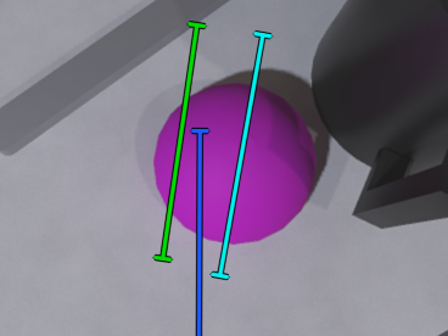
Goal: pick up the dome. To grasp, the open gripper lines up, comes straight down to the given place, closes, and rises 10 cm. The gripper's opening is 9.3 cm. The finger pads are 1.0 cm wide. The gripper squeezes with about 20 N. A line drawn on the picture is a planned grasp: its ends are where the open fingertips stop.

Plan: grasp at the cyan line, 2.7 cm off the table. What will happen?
It slips out of the fingers as they lift.
